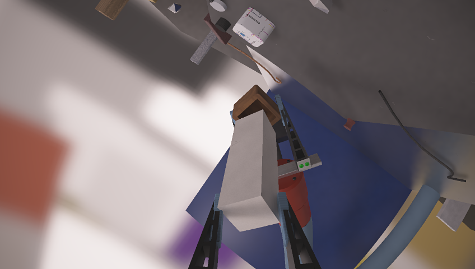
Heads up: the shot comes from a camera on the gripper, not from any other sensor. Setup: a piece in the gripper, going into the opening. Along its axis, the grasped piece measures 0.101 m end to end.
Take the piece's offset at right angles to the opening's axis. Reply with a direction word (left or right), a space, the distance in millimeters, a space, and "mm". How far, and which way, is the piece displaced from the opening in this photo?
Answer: left 1.7 mm
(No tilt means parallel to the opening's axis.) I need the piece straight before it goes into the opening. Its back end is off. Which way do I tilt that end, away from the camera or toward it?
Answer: Toward the camera.
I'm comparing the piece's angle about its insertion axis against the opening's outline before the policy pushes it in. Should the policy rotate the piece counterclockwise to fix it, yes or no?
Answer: Yes.
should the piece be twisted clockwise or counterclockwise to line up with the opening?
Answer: counterclockwise
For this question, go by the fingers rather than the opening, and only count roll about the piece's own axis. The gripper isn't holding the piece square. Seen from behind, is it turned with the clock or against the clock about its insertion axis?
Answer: It's turned against the clock.
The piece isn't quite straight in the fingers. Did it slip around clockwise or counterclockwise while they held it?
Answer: It slipped around counterclockwise, 27 degrees.
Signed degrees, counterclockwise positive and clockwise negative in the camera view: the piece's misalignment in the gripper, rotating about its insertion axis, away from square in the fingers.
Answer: 27°
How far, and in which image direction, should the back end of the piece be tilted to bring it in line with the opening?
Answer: 4° to the right
